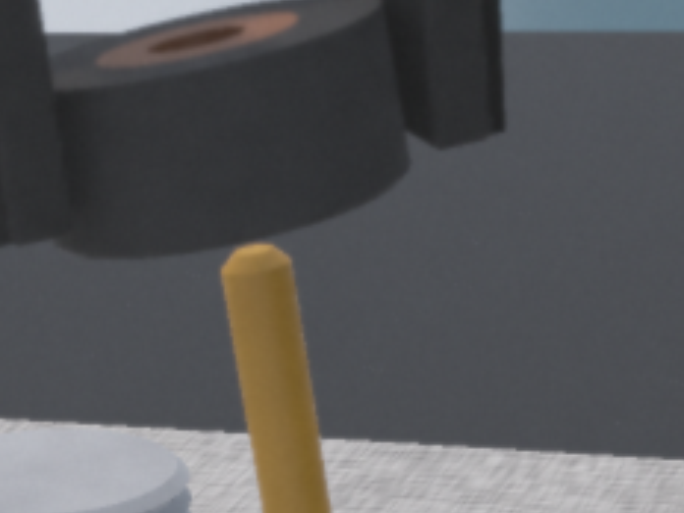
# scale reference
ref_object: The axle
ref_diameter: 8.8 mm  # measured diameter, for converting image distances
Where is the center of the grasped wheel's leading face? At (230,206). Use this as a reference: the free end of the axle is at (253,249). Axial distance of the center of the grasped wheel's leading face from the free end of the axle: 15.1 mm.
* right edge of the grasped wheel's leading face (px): (411,167)

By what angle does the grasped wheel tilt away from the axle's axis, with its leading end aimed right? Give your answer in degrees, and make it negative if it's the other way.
+2.1
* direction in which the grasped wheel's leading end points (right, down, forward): [0.22, 0.92, 0.33]

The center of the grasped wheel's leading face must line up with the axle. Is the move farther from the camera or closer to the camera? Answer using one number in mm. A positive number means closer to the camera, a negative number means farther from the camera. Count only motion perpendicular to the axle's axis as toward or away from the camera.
-45.1
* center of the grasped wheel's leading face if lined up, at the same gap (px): (233,130)
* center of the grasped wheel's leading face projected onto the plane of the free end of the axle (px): (253,342)
